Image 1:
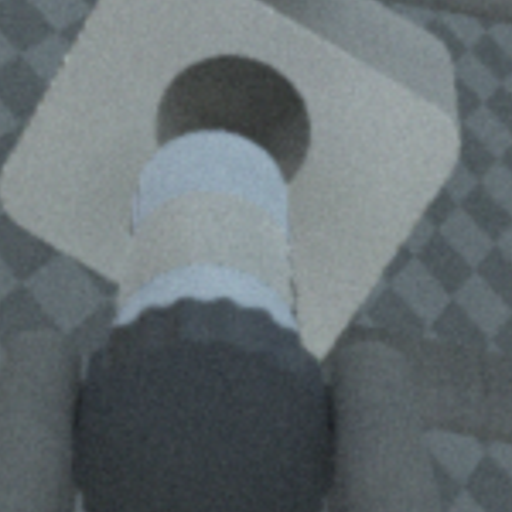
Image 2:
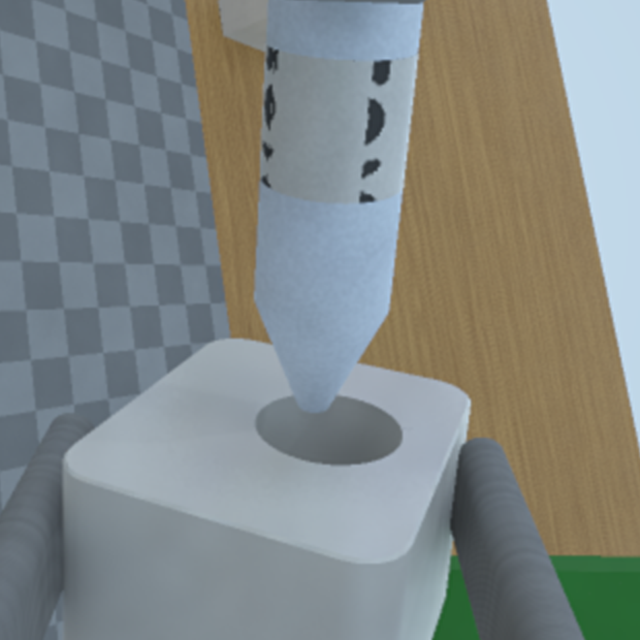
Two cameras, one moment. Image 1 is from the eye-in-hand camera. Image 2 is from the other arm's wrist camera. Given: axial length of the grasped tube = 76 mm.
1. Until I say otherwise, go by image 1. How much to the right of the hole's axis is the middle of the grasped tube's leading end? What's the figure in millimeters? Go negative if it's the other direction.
-1.7
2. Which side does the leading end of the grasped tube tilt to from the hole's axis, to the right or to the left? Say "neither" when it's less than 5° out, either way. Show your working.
Leading end at [213, 149]
50 mm back along its center line: [207, 320]
If it were straight, that would be at [153, 308]
The difference has a component of 55.2 px to the right
At about 8.98 px/mm, that's 55.2 / 8.98 = 6.1 mm
Its rear end leans asin(6.1 / 50) = 7° that way, so its leading end points to the left
Final answer: Left
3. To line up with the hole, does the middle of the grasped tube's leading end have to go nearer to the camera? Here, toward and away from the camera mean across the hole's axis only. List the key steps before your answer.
Image 1: leading end at [213, 149], hole at [232, 130]
Image 2: leading end at [313, 403], hole at [328, 426]
Let g be the gap along the axis, d the offset away from image 1's camera, and s the offset to the right in image 1
s ≈ -1.7 mm
In image 1 it looks 3.6 mm out along the axis: 0.36 g + 0.93 d + 0.01 s = 3.6
In image 2 it looks 3.3 mm out along the axis: 0.89 g + 0.04 d - 0.46 s = 3.3
Solving: g = 2.7 mm, d = 2.8 mm
Final answer: Yes
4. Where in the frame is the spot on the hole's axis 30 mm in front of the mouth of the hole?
[203, 210]
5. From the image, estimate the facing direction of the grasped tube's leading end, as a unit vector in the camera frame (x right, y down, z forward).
[0.02, -0.28, 0.96]
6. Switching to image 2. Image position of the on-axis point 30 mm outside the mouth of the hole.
[344, 242]
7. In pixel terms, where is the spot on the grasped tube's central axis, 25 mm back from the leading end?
[324, 259]
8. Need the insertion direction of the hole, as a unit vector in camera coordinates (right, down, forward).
[-0.06, 0.97, 0.25]
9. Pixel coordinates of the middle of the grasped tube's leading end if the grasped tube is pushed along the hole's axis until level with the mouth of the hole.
[312, 418]
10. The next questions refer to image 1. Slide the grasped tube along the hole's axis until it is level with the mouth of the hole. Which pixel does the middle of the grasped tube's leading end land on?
[215, 143]
